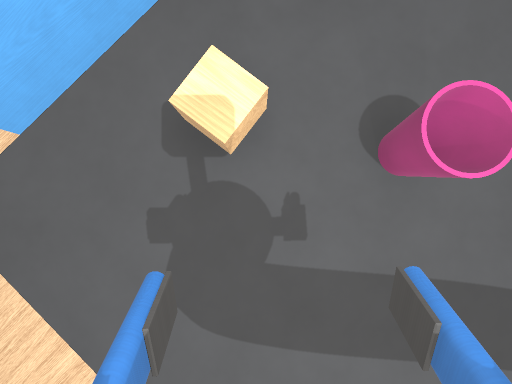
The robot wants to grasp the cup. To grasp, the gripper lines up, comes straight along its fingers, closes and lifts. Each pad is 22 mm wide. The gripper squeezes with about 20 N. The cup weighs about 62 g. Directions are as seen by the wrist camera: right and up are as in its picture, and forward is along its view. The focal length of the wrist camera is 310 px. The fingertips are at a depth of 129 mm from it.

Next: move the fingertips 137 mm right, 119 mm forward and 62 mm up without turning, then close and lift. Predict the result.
It's held firmly, and lifts cleanly.

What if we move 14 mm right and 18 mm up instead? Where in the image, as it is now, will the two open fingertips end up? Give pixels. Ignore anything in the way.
[209, 248] and [426, 244]

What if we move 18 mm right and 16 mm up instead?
[218, 252] and [435, 247]
